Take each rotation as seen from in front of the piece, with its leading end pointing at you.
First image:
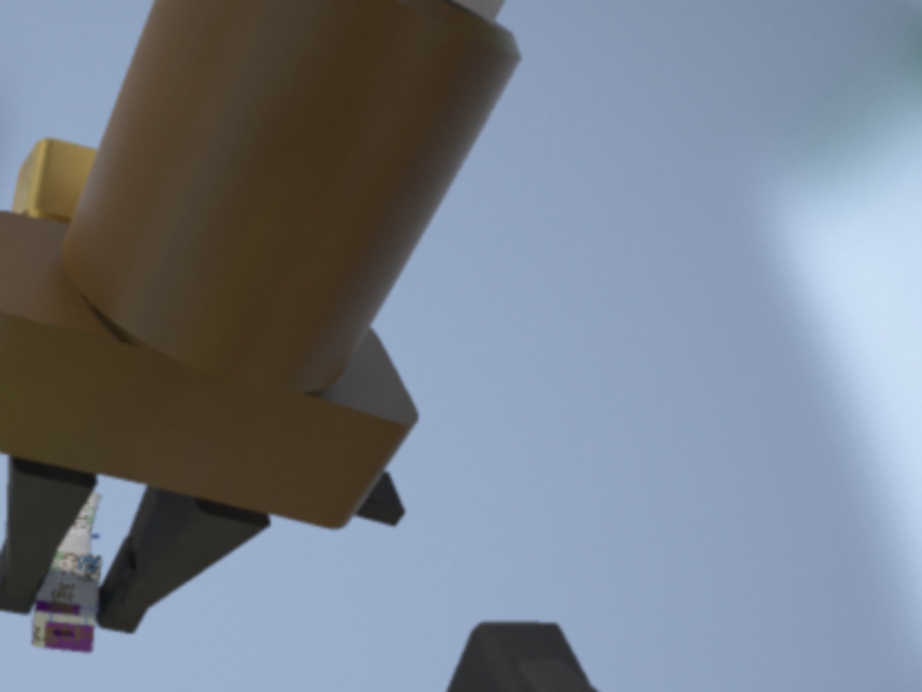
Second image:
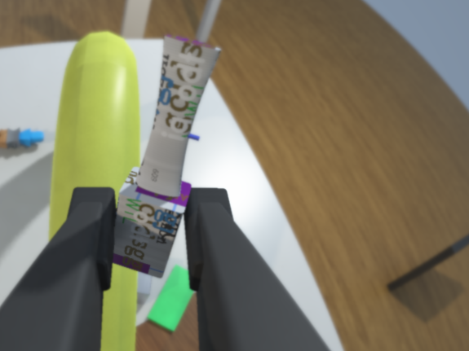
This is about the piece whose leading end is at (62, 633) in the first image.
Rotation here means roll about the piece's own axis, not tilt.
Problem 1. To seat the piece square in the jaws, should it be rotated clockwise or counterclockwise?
Clockwise
